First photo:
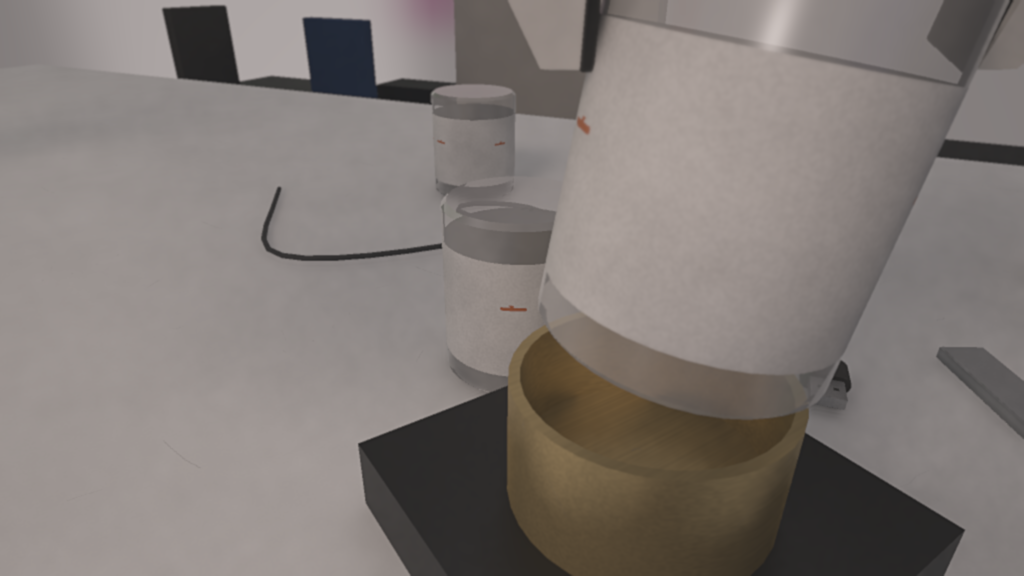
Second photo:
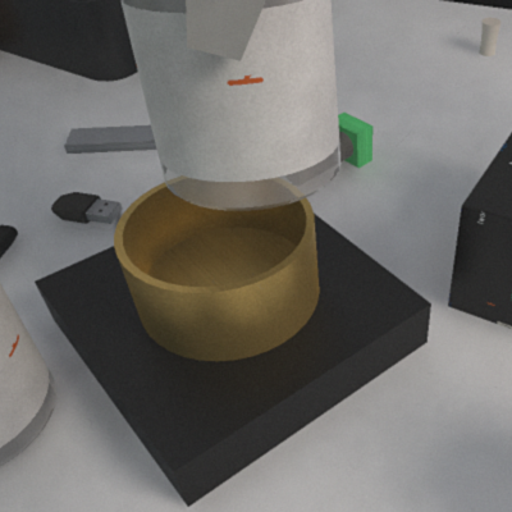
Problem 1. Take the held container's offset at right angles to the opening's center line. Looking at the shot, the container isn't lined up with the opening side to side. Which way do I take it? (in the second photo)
Left
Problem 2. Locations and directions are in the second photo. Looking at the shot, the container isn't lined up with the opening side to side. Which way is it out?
Right
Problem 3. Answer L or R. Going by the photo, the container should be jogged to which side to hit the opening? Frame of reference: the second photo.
L
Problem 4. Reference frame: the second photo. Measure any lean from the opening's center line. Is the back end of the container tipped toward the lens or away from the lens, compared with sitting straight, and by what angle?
Away from the lens, 9°
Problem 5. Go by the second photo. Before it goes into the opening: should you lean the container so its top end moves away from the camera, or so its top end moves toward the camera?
toward
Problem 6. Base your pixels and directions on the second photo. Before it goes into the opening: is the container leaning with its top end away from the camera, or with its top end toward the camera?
away
